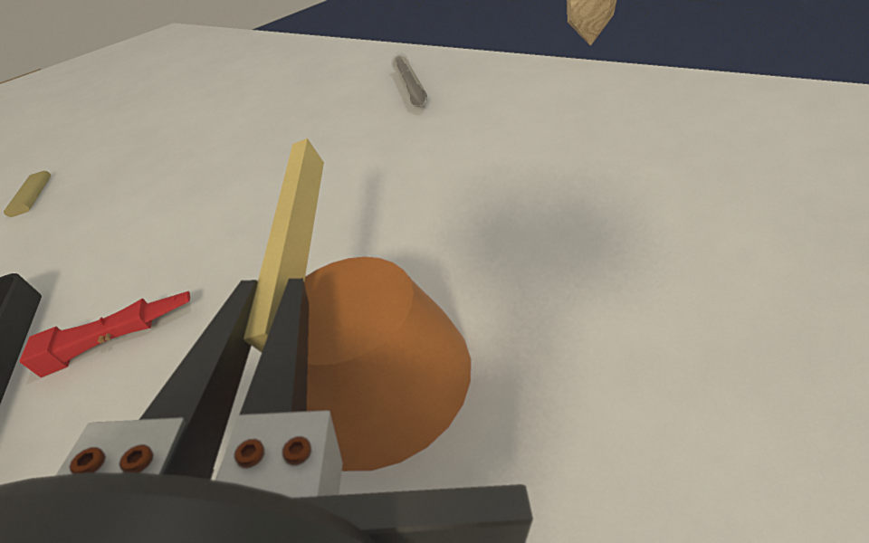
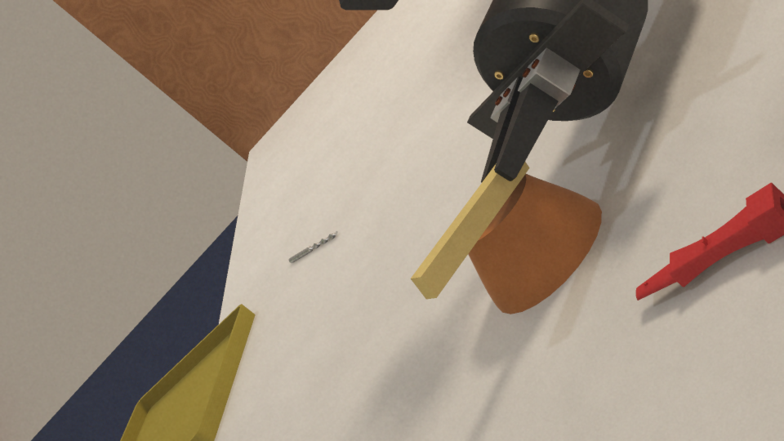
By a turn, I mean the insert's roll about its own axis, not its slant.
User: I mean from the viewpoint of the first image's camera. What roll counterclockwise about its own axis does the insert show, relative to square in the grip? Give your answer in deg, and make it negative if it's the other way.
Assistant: 21
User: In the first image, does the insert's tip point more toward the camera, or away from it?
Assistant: Away
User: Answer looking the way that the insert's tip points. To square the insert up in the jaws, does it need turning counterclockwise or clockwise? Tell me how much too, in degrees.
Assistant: 21° clockwise
